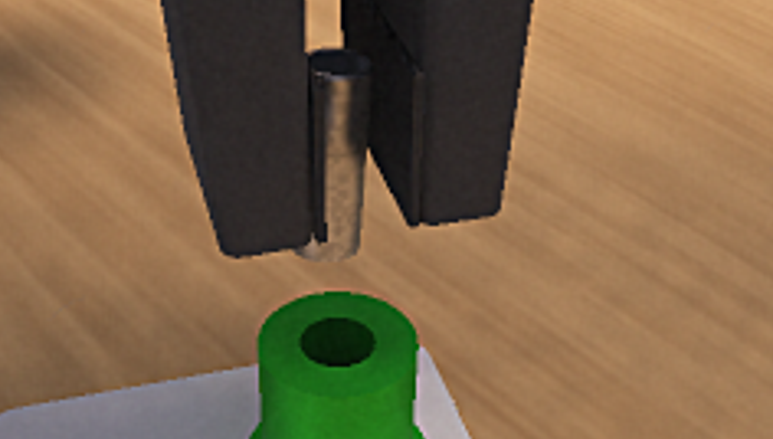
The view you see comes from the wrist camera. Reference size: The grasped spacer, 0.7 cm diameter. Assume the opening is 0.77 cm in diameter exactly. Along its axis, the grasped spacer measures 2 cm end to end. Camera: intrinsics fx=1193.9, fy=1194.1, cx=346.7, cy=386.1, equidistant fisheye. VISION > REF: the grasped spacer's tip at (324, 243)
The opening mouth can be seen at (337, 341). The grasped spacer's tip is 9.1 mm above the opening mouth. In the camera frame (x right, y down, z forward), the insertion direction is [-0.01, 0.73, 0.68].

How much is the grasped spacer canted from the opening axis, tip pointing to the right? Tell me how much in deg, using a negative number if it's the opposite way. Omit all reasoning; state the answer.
-3
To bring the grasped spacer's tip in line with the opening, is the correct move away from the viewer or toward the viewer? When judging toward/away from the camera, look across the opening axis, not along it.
toward
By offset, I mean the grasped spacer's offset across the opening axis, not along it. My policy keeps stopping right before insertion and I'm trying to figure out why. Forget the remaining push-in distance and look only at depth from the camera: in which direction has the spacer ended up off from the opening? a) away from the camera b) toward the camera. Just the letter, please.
a
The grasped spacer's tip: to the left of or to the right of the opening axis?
left
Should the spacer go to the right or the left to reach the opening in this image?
The right
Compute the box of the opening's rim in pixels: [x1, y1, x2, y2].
[300, 317, 375, 367]
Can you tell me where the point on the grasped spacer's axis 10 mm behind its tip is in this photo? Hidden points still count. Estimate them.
(329, 154)
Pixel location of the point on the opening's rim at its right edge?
(375, 341)
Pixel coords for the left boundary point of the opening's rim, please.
(299, 341)
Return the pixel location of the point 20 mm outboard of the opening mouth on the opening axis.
(338, 173)
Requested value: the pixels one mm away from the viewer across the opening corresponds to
6.5
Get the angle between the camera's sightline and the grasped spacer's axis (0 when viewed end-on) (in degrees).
57
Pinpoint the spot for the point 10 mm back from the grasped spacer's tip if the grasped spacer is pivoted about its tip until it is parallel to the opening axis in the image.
(324, 156)
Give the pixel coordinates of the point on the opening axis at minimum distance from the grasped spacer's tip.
(338, 270)
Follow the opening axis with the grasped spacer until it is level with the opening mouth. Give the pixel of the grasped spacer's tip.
(324, 314)
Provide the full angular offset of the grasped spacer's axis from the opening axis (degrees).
4
